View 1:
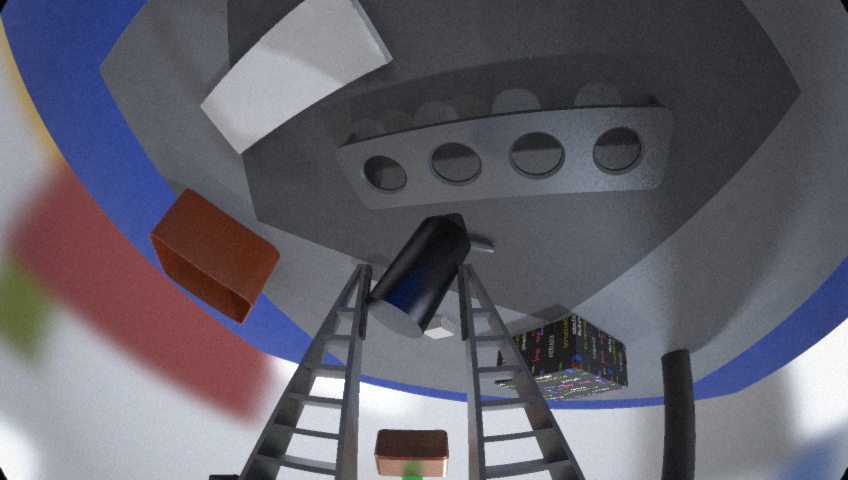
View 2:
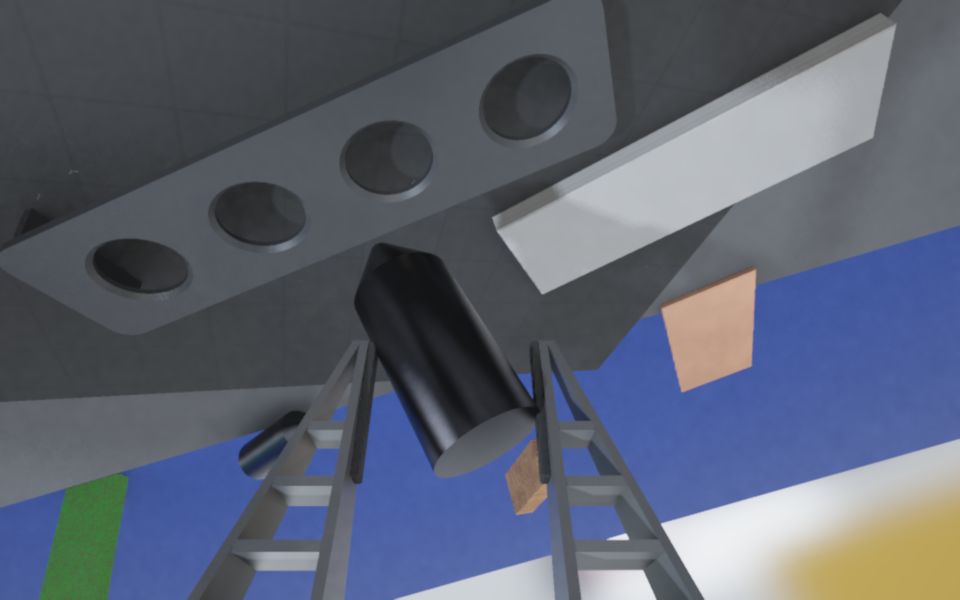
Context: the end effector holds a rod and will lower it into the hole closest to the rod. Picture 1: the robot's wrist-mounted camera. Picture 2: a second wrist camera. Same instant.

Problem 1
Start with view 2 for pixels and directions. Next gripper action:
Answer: Swing the rod's tail end 15° left, pivoting on its tip. Shift the rod 7 mm right and 2 mm away from the camera. Then push it straight in.
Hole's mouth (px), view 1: (454, 165)
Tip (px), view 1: (458, 216)
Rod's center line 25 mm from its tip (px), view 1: (433, 256)
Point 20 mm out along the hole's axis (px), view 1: (448, 189)
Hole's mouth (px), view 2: (390, 164)
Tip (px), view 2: (379, 249)
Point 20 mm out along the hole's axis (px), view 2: (399, 210)
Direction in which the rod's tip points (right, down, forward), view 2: [-0.47, -0.71, 0.52]
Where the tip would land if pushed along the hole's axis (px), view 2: (365, 161)
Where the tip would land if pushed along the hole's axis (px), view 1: (467, 170)
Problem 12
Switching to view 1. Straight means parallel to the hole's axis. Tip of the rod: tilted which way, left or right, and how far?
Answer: 15° to the right
